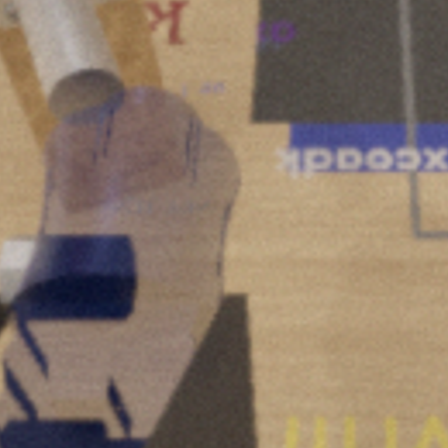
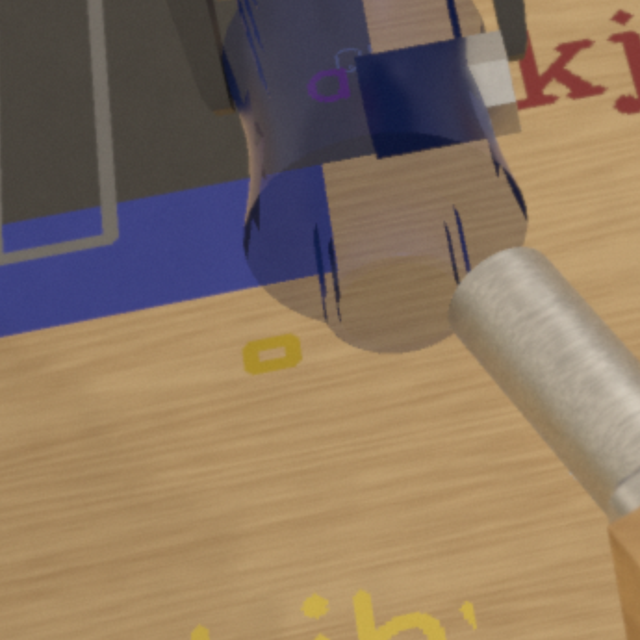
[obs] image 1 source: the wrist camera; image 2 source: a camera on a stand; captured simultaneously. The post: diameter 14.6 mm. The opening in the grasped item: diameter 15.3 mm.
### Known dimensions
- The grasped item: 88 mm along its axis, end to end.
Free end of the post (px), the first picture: (87, 98)
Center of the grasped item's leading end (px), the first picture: (151, 120)
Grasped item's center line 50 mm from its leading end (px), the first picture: (116, 352)
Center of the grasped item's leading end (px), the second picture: (400, 305)
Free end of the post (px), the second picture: (500, 294)
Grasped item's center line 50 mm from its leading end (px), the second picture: (354, 38)
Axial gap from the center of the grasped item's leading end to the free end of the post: 8 mm
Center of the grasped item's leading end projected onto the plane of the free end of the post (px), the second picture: (432, 345)
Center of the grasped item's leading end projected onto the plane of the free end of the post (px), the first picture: (140, 92)
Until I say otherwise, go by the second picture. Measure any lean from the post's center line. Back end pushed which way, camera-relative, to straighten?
Toward the camera.
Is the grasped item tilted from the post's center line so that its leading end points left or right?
Left
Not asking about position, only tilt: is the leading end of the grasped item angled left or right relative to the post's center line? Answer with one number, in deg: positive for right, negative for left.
-21
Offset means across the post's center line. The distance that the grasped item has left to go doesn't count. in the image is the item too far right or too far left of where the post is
too far left
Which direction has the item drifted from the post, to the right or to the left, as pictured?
It has drifted to the left.
